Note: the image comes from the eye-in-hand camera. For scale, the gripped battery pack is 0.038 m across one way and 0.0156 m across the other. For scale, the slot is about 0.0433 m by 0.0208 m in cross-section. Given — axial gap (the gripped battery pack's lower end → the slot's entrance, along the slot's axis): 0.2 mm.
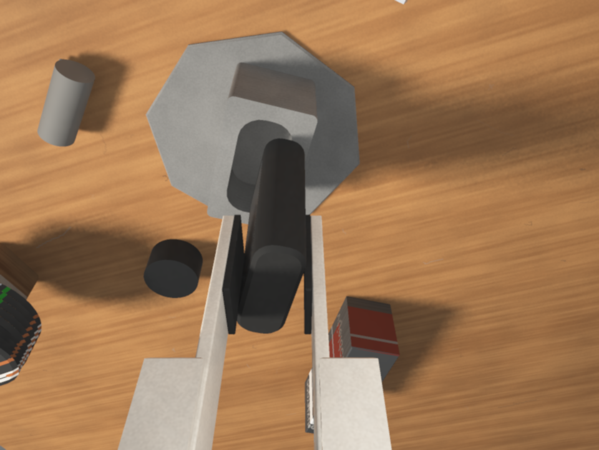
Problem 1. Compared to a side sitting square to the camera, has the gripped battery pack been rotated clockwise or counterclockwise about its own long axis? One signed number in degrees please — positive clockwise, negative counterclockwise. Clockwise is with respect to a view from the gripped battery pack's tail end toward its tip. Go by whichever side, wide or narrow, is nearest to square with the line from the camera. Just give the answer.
10

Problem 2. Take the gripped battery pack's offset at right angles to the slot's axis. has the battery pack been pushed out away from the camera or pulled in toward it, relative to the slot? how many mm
pushed out away from the camera, 3 mm

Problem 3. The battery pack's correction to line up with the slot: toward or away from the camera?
Toward

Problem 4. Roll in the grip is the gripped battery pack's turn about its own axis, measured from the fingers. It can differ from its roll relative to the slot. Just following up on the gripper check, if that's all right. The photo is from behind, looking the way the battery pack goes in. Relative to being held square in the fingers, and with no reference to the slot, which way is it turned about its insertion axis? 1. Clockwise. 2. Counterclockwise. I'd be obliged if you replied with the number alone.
1

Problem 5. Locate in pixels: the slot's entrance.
(258, 170)

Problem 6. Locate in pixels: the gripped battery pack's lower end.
(276, 179)

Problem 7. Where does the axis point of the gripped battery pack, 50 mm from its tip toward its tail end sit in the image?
(271, 266)

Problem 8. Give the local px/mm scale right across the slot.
2.6

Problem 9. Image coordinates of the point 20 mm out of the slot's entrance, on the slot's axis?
(254, 200)

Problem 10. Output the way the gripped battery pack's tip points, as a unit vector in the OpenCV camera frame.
[0.00, -0.63, 0.78]

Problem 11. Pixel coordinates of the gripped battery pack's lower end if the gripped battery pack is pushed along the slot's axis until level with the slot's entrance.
(276, 178)
